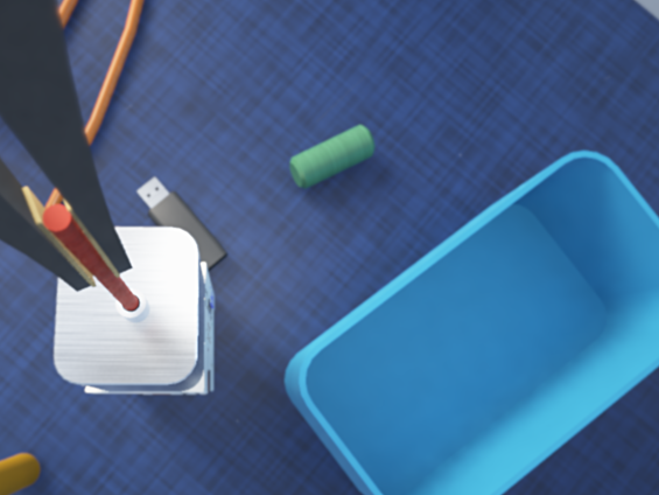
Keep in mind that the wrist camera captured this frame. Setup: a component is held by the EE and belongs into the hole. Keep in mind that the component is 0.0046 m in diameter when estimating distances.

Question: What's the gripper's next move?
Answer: It's lined up and straight, so guide it straight in.
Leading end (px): (130, 302)
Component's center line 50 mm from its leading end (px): (76, 241)
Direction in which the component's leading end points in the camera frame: [-0.04, 0.15, 0.99]
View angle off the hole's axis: 17.1°
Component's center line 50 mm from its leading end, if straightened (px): (76, 240)
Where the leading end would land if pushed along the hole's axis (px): (130, 302)
